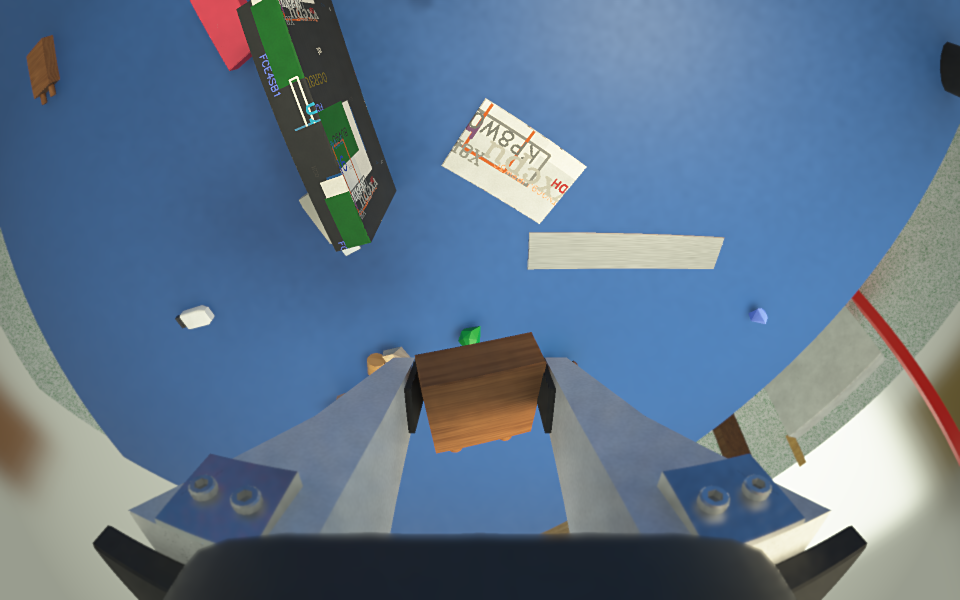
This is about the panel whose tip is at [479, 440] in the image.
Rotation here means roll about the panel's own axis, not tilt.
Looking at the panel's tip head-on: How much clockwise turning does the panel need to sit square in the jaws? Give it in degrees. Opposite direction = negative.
-15
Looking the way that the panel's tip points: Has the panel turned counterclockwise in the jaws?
Yes
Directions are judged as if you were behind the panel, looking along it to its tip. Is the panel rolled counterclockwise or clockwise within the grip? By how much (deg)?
Counterclockwise, 15°
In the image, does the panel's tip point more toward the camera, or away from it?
Away
